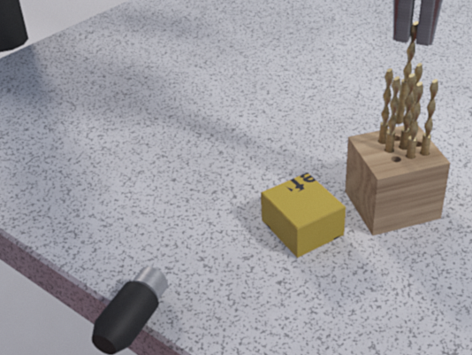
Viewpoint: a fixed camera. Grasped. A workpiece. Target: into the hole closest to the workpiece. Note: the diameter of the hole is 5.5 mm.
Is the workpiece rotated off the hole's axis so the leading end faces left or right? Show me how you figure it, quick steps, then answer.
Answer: Leading end at (398,122)
50 mm back along its center line: (412,41)
If it were straight, that would be at (407,40)
The difference has a component of 5.2 px right
At about 2.0 px/mm, that's 5.2 / 2.0 = 2.6 mm
Its upper end leans asin(2.6 / 50) = 3° that way, so its leading end points left
Answer: left
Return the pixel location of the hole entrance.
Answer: (396,138)
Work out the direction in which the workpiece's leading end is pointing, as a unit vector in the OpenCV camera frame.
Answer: [-0.07, 0.79, 0.61]
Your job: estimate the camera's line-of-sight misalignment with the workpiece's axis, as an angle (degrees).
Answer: 56°
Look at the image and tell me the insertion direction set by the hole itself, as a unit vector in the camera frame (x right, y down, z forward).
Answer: [-0.02, 0.80, 0.60]
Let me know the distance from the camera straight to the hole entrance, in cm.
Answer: 38.8 cm
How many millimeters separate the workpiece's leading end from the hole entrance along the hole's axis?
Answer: 9.8 mm
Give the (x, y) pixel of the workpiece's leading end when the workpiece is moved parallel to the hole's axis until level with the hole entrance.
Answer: (396,137)
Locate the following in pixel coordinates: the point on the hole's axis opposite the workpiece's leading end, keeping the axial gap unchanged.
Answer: (398,123)
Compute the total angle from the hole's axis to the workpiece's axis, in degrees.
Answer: 3°
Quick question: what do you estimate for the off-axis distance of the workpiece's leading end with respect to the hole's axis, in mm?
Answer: 1.2 mm
